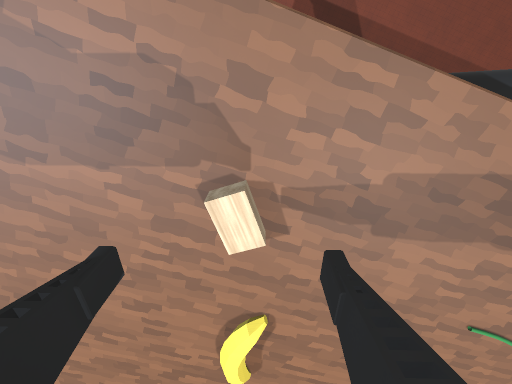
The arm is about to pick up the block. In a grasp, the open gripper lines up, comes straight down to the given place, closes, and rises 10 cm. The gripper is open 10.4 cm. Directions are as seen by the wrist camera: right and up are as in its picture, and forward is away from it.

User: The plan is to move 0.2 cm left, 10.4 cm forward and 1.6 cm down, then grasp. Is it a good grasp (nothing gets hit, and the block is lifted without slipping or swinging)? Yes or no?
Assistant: No
